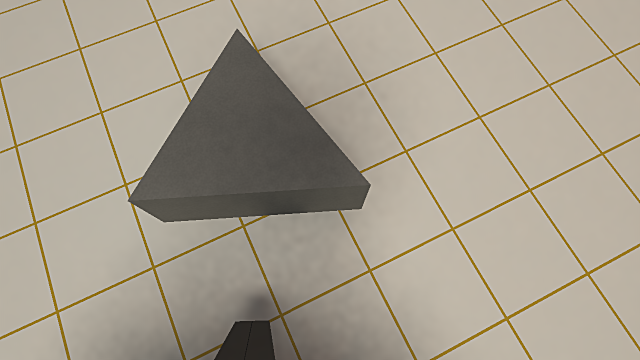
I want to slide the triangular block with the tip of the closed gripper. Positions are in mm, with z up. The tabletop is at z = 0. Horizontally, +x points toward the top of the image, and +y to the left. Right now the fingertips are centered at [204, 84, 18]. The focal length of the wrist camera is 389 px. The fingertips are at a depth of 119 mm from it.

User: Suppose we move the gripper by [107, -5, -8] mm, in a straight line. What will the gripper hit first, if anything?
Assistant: The triangular block
